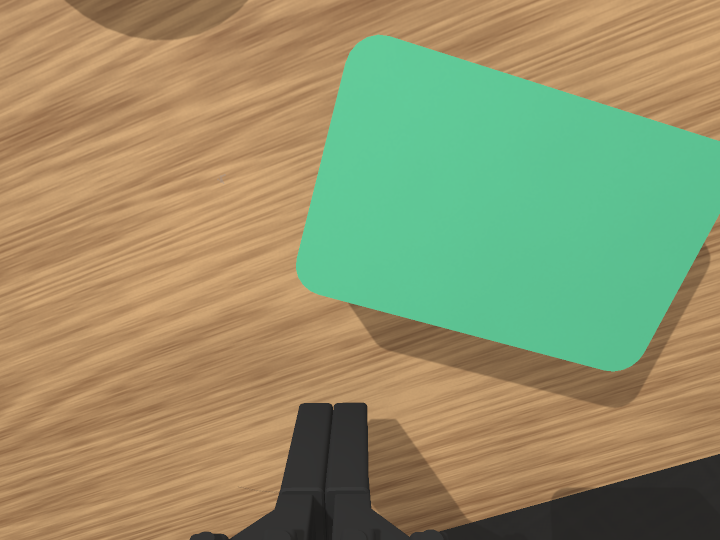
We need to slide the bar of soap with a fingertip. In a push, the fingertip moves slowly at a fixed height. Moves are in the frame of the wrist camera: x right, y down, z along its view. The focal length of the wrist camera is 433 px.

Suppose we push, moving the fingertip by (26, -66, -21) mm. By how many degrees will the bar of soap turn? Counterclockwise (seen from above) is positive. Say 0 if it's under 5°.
-25

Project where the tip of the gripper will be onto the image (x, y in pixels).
(430, 205)

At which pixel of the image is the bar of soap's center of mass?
(493, 212)

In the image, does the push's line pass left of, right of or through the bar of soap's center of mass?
Left of it

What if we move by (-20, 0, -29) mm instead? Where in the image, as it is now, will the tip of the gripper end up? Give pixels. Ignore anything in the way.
(246, 471)

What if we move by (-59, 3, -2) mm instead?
(139, 441)

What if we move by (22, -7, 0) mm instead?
(406, 404)
